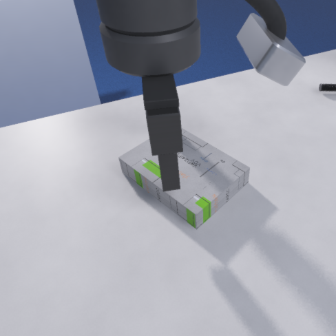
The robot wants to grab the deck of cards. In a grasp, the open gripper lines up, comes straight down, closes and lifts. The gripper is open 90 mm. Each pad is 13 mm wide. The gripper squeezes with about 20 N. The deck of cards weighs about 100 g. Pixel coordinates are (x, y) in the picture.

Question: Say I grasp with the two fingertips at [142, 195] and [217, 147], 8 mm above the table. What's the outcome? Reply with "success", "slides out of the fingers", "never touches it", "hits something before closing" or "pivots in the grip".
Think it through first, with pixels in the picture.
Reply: Way in: clear.
The fingers overlap it by 12 mm from their tips.
Width at the pads: 69 mm
Once gripped, the pads press on it about 5° from head-on.
Weight: about 100 g
Center of mass: [184, 170], 3 mm horizontally from the middle of where it's gripped
The pads can hold that.
Answer: success
